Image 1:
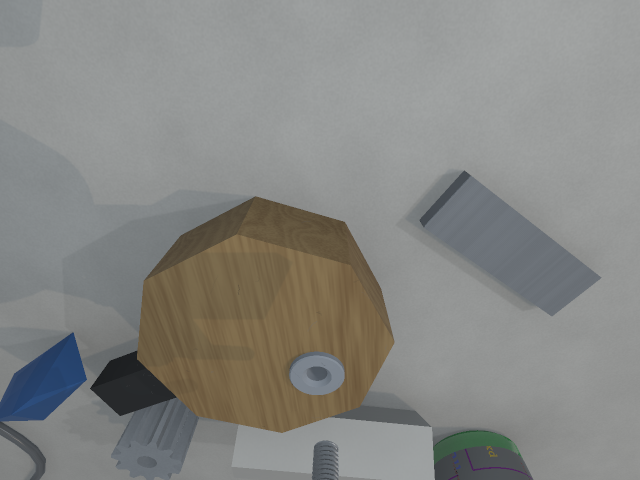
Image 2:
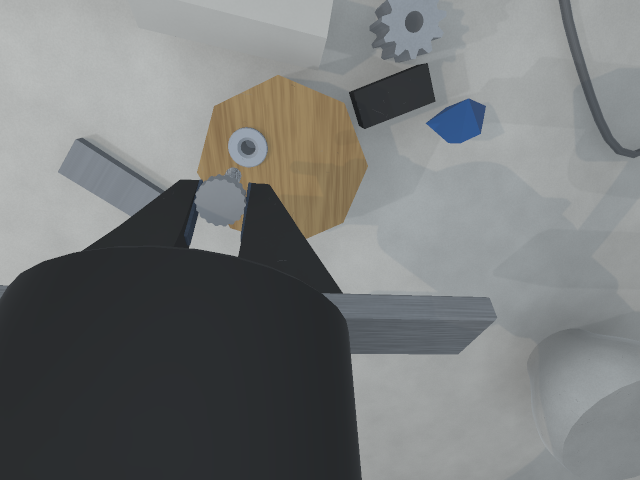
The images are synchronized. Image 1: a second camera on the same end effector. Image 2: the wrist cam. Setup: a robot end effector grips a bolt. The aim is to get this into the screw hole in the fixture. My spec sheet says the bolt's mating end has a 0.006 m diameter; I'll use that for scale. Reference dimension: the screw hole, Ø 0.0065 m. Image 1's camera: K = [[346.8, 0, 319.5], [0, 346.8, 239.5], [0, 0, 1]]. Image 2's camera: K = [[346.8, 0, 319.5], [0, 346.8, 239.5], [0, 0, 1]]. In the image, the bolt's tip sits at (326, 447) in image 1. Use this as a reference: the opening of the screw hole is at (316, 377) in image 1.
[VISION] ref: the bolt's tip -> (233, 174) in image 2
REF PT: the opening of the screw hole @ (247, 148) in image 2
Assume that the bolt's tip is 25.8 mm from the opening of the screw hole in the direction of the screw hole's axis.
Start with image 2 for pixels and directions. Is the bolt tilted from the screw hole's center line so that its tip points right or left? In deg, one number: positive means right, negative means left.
-2.0

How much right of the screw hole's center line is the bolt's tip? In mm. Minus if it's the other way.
-3.1

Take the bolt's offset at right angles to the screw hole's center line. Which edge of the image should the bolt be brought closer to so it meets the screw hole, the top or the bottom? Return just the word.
top

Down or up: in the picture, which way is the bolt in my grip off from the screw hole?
down
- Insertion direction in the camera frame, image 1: [0.01, -0.46, 0.89]
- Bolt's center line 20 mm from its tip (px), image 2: (227, 189)
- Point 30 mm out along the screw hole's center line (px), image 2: (238, 161)
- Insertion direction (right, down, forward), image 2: [-0.08, -0.40, 0.91]
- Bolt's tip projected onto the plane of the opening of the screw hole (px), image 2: (241, 161)
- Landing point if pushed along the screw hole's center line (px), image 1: (325, 362)

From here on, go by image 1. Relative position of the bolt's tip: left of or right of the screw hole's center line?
Right

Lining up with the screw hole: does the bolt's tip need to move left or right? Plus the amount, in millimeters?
2.6 mm left

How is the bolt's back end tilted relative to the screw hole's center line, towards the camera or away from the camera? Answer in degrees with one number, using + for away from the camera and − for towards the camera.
0.0

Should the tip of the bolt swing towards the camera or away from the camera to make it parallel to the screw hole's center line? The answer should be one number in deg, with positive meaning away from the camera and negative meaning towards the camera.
0.0
